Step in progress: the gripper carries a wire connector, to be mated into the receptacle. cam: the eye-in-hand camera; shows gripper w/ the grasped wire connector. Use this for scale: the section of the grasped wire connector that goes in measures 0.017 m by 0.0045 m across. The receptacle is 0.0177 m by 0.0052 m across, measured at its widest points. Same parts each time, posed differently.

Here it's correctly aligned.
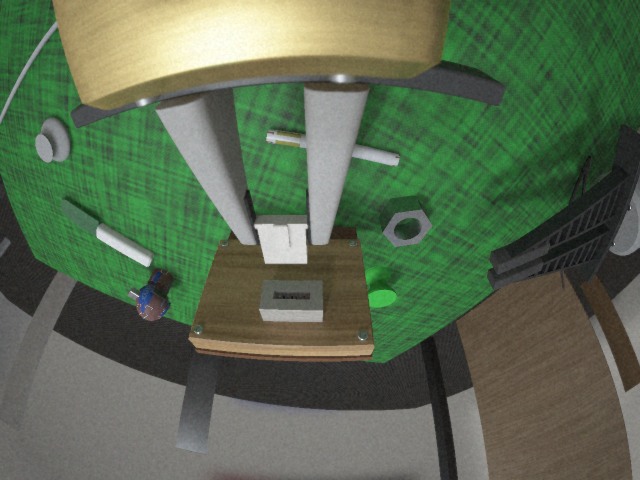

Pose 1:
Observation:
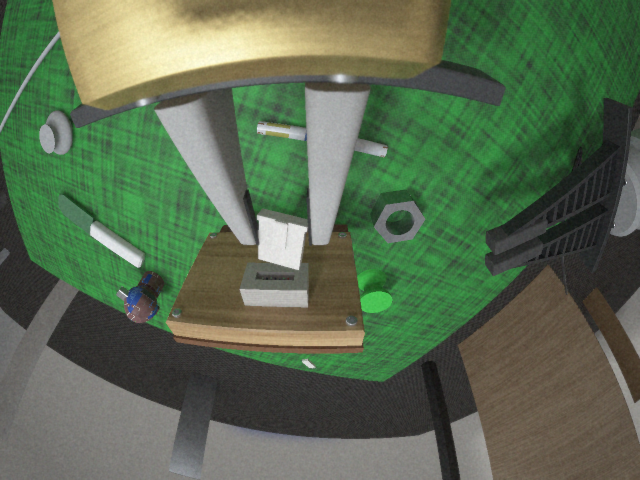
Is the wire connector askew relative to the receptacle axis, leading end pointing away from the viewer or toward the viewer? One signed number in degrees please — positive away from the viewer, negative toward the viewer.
+2

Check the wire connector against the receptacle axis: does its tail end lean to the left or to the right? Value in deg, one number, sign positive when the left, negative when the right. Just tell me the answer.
-9

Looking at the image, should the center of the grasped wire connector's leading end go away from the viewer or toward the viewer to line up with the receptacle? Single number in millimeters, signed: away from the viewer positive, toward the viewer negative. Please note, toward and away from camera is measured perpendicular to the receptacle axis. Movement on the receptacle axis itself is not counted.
+6
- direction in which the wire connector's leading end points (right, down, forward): [-0.16, 0.78, 0.60]
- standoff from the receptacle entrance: 13 mm

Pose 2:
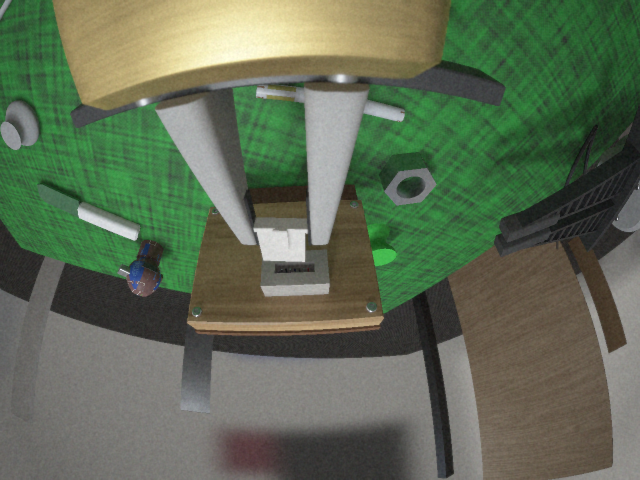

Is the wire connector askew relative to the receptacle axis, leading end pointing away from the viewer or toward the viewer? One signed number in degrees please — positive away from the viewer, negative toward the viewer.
-2

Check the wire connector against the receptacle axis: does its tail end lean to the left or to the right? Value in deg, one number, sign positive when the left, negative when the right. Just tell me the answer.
-2
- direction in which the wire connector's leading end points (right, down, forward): [-0.05, 0.60, 0.80]
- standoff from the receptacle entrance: 10 mm
